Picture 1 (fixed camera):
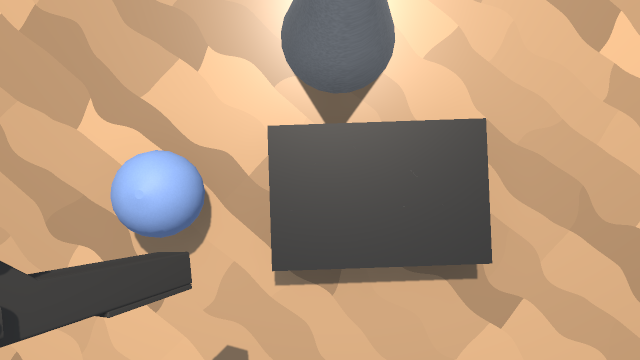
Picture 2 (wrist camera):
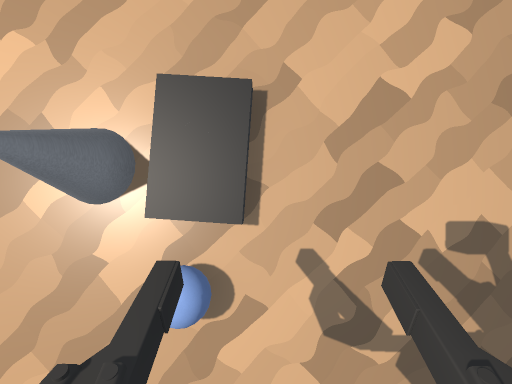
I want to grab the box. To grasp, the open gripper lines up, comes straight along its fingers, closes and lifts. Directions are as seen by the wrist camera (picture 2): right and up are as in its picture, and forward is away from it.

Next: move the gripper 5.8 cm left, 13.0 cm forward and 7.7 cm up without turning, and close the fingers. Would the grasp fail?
Yes.

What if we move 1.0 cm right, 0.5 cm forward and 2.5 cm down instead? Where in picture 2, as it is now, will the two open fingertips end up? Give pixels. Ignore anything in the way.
[205, 321] and [400, 322]

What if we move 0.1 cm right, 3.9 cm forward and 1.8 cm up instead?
[199, 225] and [355, 225]

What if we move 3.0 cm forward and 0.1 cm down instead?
[195, 259] and [359, 260]

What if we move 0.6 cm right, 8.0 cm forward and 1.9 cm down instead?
[217, 266] and [342, 267]
